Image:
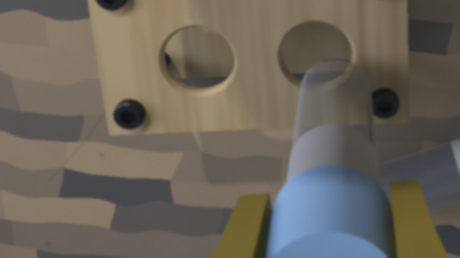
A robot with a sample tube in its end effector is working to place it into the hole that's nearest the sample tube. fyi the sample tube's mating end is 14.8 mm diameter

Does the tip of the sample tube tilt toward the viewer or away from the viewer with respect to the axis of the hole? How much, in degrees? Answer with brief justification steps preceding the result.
If it were straight, the sample tube would be seen about 30° from end-on
It's seen about 27° from end-on
Its back end leans 30 - 27 = 3° toward the viewer, so its tip points away from the viewer
So: away, 3 deg
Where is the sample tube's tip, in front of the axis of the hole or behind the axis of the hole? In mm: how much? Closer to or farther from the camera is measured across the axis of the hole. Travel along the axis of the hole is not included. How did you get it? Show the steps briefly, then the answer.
Tip at (335, 89), hole at (316, 56)
Gap along the axis ≈ 4.4 mm
Pushed straight in, it lands at (336, 78)
Its miss has a component of 21.7 px away from the viewer
Scale that way ≈ 4.22 px/mm
Offset = 21.7 / 4.22 = 5.1 mm
So: behind, 5.1 mm
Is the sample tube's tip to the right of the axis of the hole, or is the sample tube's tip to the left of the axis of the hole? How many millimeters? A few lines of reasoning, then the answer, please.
Tip at (335, 89), hole at (316, 56)
Gap along the axis ≈ 4.4 mm
Pushed straight in, it lands at (336, 78)
Its miss has a component of 20.3 px to the right
Scale that way ≈ 4.67 px/mm
Offset = 20.3 / 4.67 = 4.3 mm
So: right, 4.3 mm
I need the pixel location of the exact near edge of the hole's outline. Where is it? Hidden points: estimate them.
(318, 23)
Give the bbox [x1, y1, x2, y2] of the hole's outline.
[281, 23, 352, 88]
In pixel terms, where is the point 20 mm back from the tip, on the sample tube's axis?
(334, 141)
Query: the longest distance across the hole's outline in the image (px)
72 px
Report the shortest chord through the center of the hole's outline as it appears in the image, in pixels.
65 px
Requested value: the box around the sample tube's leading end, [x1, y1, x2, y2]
[304, 59, 367, 118]
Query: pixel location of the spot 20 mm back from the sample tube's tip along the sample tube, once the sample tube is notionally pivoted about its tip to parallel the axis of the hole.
(334, 147)
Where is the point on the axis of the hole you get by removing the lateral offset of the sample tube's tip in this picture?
(316, 66)
